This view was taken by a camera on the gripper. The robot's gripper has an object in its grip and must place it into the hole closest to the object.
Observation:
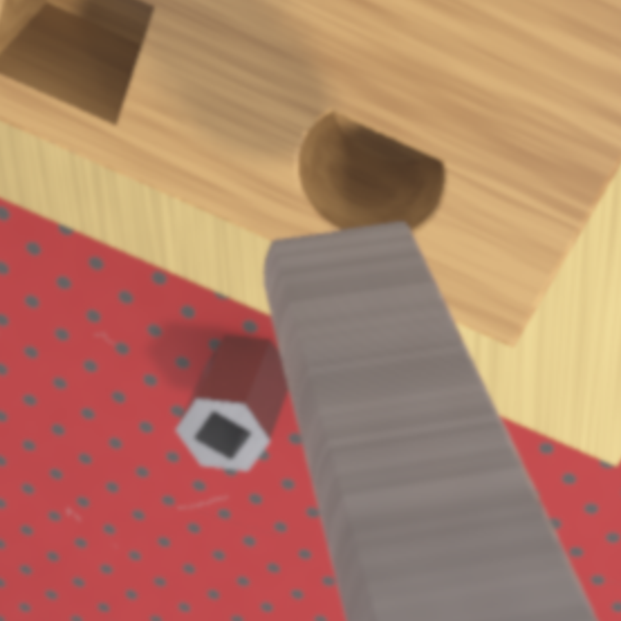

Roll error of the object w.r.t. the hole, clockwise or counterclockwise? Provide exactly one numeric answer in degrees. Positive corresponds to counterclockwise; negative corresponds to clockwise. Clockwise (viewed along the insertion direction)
27
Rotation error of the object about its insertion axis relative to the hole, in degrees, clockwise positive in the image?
-27
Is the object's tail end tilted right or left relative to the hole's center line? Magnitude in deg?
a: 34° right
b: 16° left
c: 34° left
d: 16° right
d
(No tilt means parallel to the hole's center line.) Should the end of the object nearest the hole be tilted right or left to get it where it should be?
right
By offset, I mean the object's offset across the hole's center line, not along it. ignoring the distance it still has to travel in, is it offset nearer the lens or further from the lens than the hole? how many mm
nearer the lens, 4.8 mm
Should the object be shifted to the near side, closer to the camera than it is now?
No
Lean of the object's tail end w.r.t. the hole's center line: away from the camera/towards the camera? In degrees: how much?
towards, 12°
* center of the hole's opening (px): (370, 174)
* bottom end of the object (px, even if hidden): (341, 268)
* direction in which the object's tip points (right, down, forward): [-0.18, -0.51, 0.84]
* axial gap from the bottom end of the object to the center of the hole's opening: 32.8 mm
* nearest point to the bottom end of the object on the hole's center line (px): (325, 298)
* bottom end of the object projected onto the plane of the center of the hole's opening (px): (384, 147)
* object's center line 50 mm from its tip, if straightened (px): (244, 540)
